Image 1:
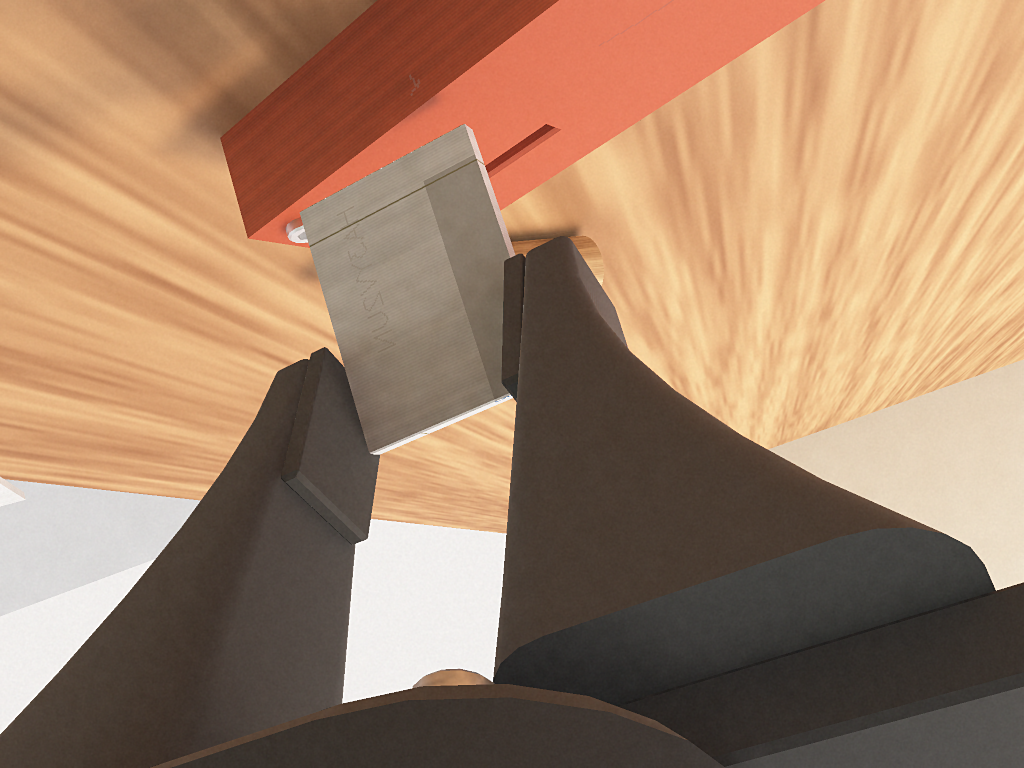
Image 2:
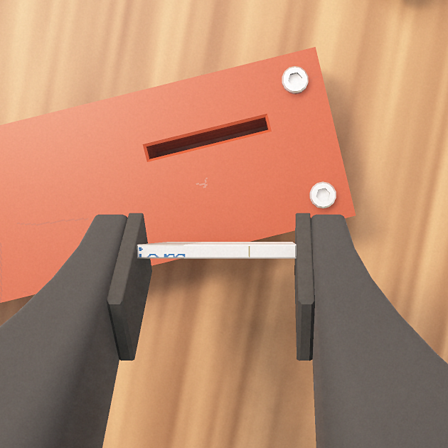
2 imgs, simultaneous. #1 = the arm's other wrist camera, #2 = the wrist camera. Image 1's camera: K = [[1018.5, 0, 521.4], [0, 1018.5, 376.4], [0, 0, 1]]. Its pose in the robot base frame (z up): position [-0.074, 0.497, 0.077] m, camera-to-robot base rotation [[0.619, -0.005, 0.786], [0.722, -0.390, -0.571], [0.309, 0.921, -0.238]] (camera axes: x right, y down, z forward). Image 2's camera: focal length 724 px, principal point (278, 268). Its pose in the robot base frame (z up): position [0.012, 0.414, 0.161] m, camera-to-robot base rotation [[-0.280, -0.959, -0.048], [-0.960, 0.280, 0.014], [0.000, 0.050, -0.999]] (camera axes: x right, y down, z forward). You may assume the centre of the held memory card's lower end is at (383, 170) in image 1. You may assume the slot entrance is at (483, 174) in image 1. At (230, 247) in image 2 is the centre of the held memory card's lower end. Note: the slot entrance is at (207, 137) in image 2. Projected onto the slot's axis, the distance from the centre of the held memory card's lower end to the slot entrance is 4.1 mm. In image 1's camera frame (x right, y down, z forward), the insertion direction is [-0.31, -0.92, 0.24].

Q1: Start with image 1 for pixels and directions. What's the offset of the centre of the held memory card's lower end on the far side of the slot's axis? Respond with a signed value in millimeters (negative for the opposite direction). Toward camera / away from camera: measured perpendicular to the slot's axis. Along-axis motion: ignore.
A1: -18.5
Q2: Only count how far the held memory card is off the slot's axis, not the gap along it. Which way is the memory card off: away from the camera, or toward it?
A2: toward
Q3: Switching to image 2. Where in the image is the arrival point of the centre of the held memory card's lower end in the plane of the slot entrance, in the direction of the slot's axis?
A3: (231, 246)
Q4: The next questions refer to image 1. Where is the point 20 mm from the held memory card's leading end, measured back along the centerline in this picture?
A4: (431, 321)
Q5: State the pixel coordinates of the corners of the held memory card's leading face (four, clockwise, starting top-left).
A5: (299, 211), (464, 122), (472, 128), (309, 215)
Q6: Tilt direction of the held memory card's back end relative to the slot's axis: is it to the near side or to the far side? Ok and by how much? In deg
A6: 0°
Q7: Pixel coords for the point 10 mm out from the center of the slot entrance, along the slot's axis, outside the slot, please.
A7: (505, 238)
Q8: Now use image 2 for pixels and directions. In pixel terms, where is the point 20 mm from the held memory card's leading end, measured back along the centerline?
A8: (222, 249)
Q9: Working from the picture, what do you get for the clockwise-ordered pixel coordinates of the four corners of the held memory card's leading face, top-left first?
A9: (168, 241), (292, 241), (292, 252), (168, 252)
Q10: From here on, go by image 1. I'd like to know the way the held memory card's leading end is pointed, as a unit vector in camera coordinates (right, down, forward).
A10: [-0.31, -0.92, 0.24]
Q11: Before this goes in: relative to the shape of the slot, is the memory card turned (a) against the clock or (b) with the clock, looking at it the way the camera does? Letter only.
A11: b
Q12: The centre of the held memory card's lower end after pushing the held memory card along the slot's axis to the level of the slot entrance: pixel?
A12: (374, 141)
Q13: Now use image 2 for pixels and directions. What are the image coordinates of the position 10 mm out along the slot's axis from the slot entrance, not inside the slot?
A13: (201, 130)
